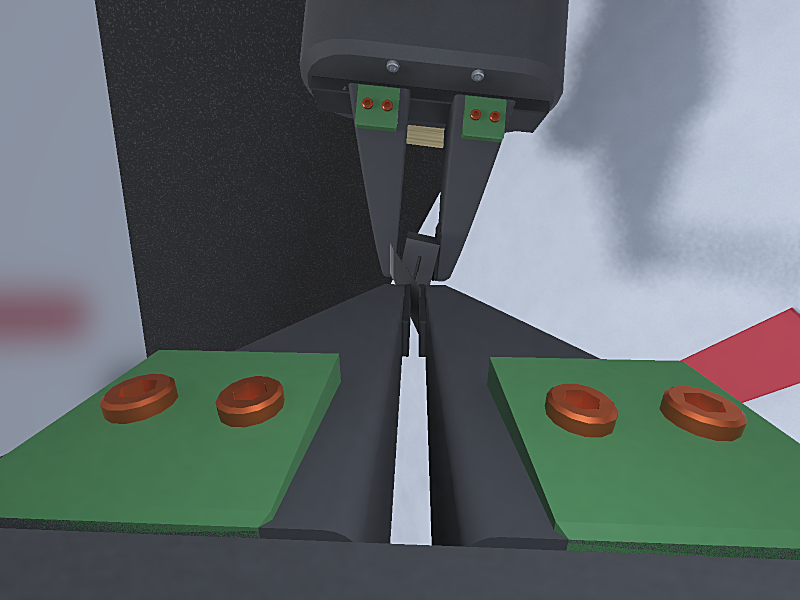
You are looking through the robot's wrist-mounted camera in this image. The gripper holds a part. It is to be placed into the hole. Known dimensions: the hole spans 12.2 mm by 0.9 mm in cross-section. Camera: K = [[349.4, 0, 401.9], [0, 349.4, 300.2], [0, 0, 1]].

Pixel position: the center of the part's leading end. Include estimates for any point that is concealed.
(390, 258)

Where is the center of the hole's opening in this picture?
(416, 271)

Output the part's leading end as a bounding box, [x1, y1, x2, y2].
[389, 243, 391, 272]

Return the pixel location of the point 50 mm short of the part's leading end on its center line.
(413, 300)

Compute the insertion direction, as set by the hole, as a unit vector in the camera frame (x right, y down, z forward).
[0.04, -0.30, 0.95]

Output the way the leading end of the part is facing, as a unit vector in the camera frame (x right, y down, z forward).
[-0.15, -0.33, 0.93]

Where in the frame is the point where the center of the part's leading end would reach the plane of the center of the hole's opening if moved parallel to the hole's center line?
(390, 257)

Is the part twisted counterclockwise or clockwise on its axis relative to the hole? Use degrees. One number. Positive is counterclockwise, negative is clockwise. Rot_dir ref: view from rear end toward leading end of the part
12

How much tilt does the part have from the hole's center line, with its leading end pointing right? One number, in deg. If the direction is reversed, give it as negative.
-11

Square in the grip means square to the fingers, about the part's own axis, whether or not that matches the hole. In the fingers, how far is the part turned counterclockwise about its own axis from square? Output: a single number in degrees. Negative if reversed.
0

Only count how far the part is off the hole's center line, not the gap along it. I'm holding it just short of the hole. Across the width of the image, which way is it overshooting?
To the left.

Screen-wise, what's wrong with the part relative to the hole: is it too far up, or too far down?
It's too far up on the screen.

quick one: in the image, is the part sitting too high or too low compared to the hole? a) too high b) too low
a

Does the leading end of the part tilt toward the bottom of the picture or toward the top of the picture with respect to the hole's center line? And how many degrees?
up, 2°

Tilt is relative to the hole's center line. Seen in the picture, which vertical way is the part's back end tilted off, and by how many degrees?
Down, 2°
